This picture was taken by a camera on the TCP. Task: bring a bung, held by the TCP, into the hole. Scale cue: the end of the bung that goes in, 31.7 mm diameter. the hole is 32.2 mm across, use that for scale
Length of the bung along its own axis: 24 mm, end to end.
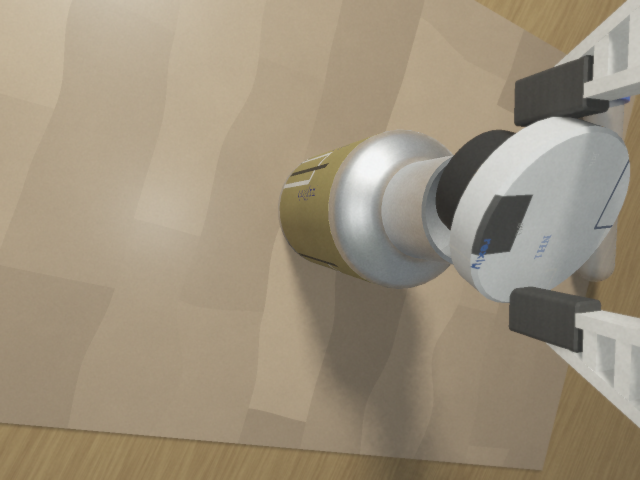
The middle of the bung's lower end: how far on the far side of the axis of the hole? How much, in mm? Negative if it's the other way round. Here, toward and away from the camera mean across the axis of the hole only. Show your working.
Leading end at (481, 183), hole at (469, 210)
Gap along the axis ≈ 14.9 mm
Pushed straight in, it lands at (446, 186)
Its miss has a component of 22.8 px closer to the camera
Scale that way ≈ 2.7 px/mm
Offset = 22.8 / 2.7 = 8.4 mm
Answer: -8.4
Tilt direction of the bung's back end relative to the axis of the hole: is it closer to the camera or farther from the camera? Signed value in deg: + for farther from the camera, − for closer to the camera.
4
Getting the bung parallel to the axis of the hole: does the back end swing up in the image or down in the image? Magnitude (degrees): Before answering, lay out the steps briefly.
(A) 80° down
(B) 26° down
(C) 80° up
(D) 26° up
Leading end at (481, 183)
20 mm back along its center line: (540, 217)
If it were straight, that would be at (544, 178)
The difference has a component of 38.8 px down in the image
At about 4.4 px/mm, that's 38.8 / 4.4 = 8.8 mm
Its back end leans asin(8.8 / 20) = 26° that way, so its leading end points up in the image
Answer: D
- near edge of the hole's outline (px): (425, 212)
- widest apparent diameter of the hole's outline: 104 px
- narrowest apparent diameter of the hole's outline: 84 px
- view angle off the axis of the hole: 40°
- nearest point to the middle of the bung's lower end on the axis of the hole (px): (506, 210)
